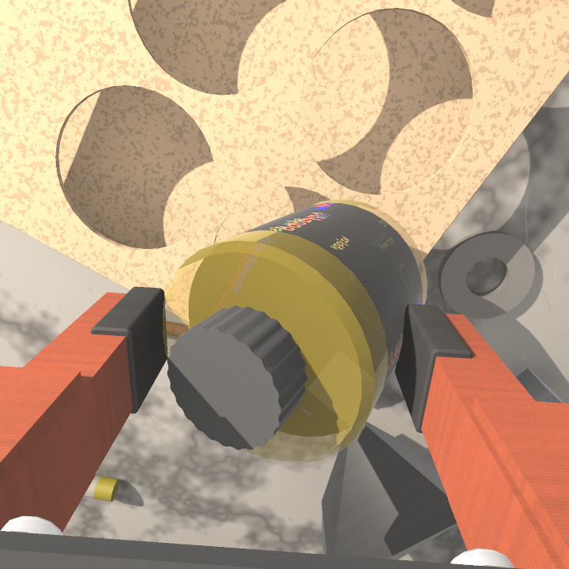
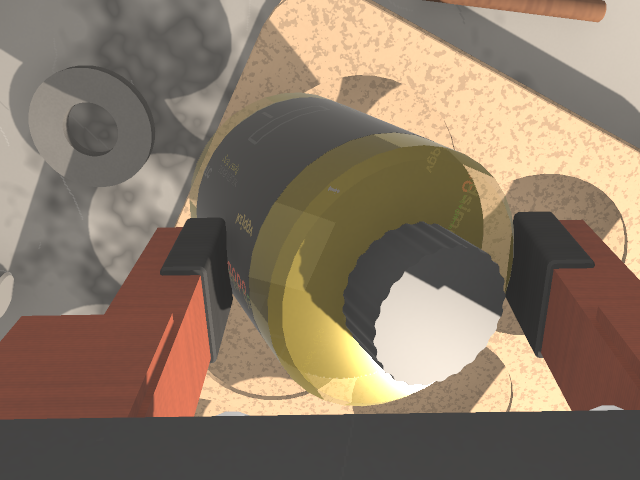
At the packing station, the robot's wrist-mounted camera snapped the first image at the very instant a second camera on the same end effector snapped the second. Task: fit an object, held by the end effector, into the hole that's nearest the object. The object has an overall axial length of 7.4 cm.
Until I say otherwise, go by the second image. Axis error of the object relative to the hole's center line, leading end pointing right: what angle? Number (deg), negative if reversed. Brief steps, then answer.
Leading end at [288, 193]
50 mm back along its center line: [375, 264]
If it were straight, that would be at [273, 280]
The difference has a component of 102.1 px right
At about 4.81 px/mm, that's 102.1 / 4.81 = 21.2 mm
Its rear end leans asin(21.2 / 50) = 25° that way, so its leading end points left
Final answer: -25
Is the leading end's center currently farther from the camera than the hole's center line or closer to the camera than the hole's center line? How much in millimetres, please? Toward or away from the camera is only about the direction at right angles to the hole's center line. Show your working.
The second image: leading end at [288, 193], hole at [359, 173]
The first image: leading end at [344, 279], hole at [287, 262]
Let g be the gap along the axis, d the offset away from the second image's camera, and s the offset to the right in the second image
s ≈ -20.6 mm
In the second image it looks 2.7 mm out along the axis: 0.33 g + 0.93 d + 0.16 s = 2.7
In the first image it looks 3.7 mm out along the axis: 0.32 g - 0.95 d = 3.7
Solving: g = 15.0 mm, d = 1.1 mm
Final answer: 1.1 mm farther
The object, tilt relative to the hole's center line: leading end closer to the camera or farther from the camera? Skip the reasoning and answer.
Farther
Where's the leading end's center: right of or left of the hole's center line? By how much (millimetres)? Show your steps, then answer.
Leading end at [288, 193], hole at [359, 173]
Gap along the axis ≈ 15.3 mm
Pushed straight in, it lands at [291, 175]
Its miss has a component of 68.5 px left
Scale that way ≈ 3.33 px/mm
Offset = 68.5 / 3.33 = 20.6 mm
Final answer: 20.6 mm left
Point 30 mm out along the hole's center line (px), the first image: [284, 292]
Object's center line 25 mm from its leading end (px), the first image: [316, 304]
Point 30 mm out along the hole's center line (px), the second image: [364, 211]
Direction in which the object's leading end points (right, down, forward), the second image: [-0.42, -0.36, 0.83]
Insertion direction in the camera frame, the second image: [0.00, -0.43, 0.90]
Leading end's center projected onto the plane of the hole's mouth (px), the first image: [341, 265]
